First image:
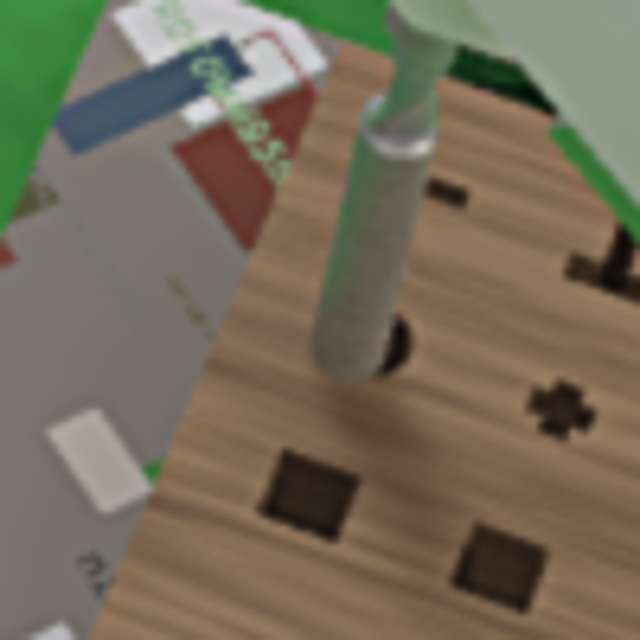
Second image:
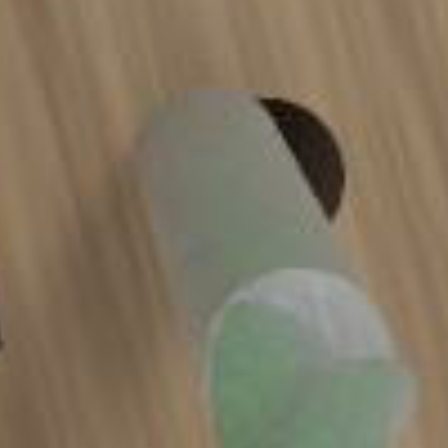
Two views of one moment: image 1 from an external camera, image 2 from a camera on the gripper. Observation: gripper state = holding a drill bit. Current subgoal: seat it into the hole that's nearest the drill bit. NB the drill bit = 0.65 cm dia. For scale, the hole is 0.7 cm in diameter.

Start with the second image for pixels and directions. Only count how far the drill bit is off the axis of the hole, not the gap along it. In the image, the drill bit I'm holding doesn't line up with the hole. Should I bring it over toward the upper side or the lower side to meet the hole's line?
lower

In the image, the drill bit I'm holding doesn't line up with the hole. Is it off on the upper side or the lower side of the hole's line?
upper

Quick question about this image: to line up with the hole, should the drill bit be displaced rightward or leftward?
It should be displaced rightward.
